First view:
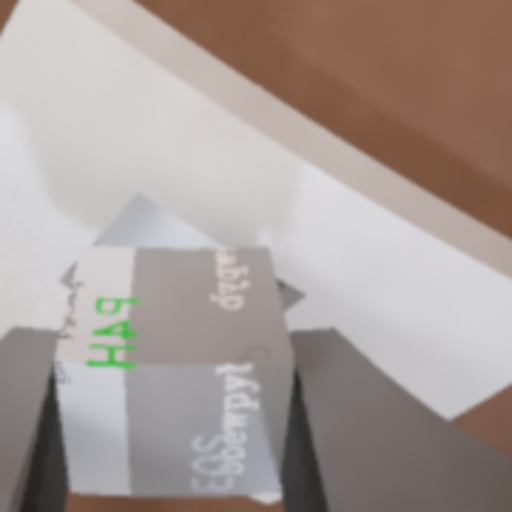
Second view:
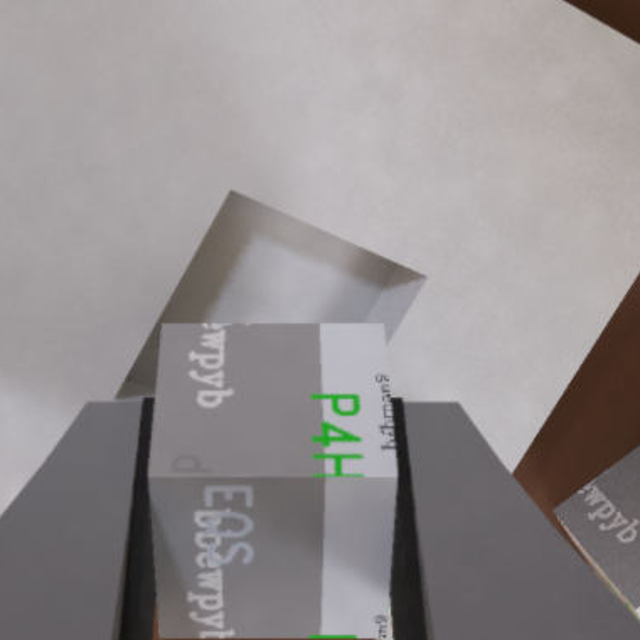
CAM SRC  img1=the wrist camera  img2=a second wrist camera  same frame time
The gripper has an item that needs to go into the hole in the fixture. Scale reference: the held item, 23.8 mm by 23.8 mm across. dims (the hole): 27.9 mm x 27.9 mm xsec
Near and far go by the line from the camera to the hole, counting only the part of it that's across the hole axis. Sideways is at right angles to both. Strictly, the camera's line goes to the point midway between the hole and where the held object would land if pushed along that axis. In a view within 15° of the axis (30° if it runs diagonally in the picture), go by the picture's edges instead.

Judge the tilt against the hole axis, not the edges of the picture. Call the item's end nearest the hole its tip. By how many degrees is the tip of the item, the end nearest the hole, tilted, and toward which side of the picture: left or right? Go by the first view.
14° to the left
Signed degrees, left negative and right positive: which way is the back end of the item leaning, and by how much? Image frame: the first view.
+14°
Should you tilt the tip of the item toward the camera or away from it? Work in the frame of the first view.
toward
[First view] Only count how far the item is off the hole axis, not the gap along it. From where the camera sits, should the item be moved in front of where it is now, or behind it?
behind
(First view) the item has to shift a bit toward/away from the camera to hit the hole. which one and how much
away, 4.7 mm
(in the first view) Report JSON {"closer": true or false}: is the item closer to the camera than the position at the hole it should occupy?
{"closer": true}
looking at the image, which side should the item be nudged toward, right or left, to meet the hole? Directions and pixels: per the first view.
left
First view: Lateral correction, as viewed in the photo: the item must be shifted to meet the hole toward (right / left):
Left
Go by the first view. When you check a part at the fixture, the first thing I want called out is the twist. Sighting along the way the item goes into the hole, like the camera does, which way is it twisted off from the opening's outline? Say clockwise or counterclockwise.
counterclockwise
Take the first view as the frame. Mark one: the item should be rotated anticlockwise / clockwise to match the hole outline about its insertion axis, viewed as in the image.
clockwise
